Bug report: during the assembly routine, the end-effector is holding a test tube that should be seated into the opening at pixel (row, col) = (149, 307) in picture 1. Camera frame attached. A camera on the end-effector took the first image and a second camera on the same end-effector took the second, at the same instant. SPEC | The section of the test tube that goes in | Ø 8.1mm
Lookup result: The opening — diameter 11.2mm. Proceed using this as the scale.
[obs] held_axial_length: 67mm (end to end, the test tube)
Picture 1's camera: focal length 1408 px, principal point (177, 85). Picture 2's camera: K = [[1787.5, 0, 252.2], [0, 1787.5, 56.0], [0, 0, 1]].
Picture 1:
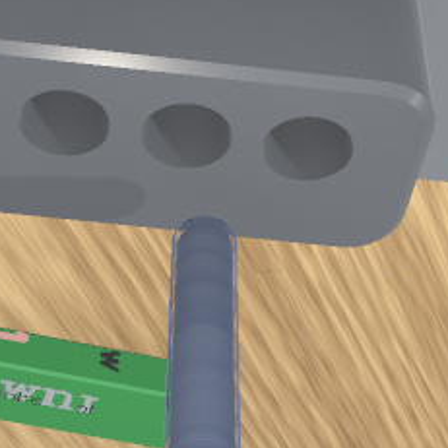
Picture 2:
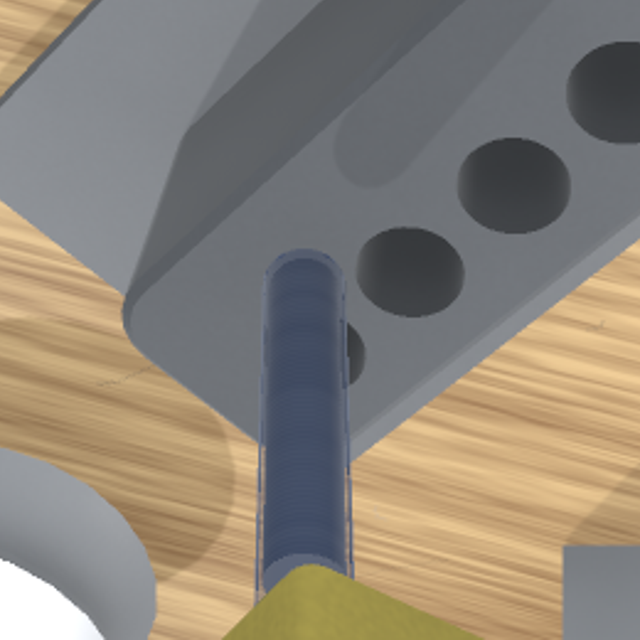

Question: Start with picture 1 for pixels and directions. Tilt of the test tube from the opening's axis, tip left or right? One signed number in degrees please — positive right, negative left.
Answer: -1

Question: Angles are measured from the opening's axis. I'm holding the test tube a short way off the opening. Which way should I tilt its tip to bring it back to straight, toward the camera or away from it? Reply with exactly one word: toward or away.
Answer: toward

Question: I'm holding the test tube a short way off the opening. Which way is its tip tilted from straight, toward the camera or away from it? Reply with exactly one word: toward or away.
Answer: away

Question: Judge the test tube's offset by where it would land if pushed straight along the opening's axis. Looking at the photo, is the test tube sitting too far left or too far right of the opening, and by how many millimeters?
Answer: Too far left, 12.8 mm

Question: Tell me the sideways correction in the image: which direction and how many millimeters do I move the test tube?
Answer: Right, 12.8 mm

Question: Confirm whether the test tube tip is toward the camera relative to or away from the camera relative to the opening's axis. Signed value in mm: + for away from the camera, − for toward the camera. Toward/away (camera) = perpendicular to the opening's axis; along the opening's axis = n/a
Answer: 8.1

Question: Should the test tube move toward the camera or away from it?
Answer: toward
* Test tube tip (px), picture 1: (204, 238)
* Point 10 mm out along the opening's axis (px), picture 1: (310, 210)
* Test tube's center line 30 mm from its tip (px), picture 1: (202, 423)
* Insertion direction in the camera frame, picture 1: [0.03, -0.69, 0.73]
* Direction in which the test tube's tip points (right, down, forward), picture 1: [0.02, -0.56, 0.83]
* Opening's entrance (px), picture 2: (313, 352)
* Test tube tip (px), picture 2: (304, 276)
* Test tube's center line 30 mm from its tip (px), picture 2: (304, 513)
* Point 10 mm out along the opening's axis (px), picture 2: (301, 414)
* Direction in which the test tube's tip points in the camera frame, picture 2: [0.02, -0.56, 0.83]
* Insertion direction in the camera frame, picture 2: [0.15, -0.48, 0.87]
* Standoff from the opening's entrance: 7.4 mm
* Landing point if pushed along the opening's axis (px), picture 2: (313, 234)
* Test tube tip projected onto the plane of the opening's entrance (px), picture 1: (205, 194)
